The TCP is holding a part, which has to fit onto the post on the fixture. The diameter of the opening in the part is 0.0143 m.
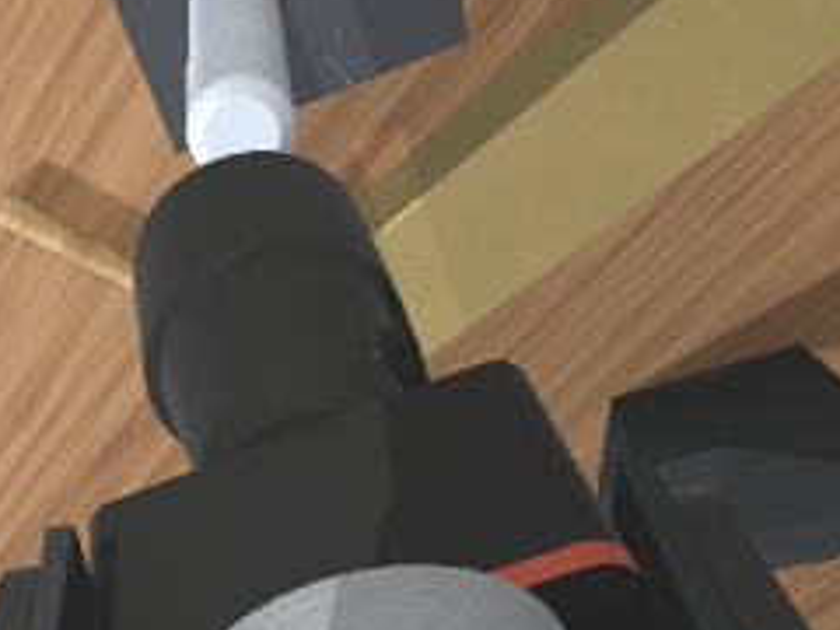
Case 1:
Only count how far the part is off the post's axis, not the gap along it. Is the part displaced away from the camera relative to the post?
Yes

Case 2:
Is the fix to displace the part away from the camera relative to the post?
No

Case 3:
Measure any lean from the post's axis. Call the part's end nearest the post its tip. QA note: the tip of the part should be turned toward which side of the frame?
Right

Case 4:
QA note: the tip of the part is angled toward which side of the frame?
Left

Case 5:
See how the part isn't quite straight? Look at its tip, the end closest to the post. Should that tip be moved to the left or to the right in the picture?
Right
